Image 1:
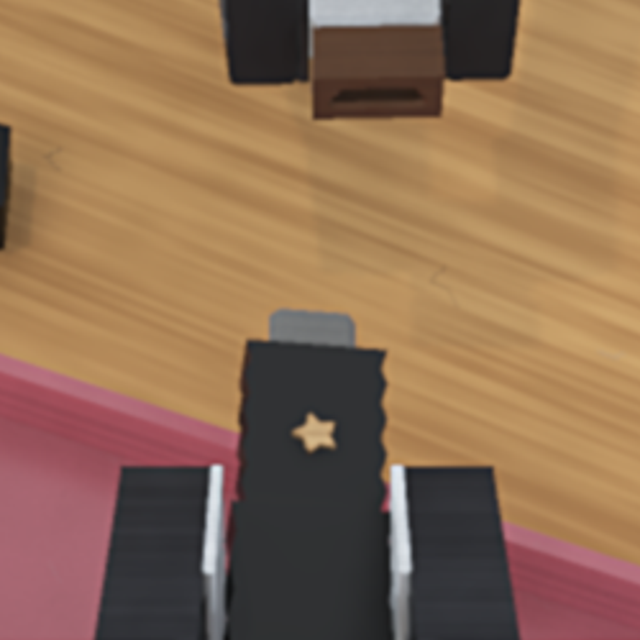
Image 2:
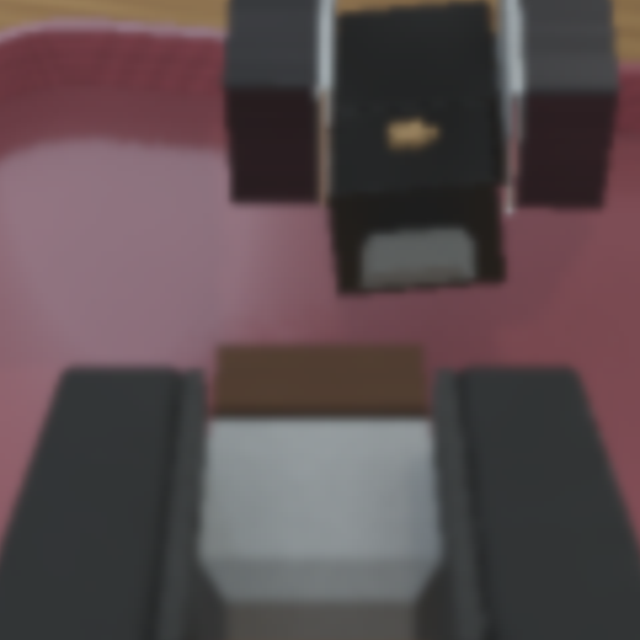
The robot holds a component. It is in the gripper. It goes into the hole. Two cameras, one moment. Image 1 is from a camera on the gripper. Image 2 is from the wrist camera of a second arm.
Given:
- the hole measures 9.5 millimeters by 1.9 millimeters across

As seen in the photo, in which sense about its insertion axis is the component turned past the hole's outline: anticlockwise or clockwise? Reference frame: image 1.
clockwise
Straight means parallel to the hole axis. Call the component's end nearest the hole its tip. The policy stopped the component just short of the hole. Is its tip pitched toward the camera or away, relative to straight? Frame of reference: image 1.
Its tip is pitched toward the camera.
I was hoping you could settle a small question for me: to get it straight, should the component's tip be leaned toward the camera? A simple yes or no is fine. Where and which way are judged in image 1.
No
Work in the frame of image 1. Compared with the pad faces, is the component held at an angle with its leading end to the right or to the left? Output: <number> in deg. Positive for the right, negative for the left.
1.0
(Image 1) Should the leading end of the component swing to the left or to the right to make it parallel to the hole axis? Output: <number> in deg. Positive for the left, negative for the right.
2.8
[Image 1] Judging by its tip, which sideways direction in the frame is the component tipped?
Right
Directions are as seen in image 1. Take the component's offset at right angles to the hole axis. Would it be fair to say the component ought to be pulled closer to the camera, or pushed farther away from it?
pulled
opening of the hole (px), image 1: (378,98)
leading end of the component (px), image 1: (313,314)
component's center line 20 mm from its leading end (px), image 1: (309,486)
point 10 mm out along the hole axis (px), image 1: (382,171)
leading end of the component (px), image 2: (416,276)
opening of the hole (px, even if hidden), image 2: (319,384)
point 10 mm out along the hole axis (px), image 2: (319,305)
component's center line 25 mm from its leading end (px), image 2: (417,147)
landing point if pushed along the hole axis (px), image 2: (431,457)
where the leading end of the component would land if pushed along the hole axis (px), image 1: (306,136)
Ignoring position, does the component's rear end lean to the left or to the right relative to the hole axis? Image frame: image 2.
right
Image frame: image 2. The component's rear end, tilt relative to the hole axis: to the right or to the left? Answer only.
right
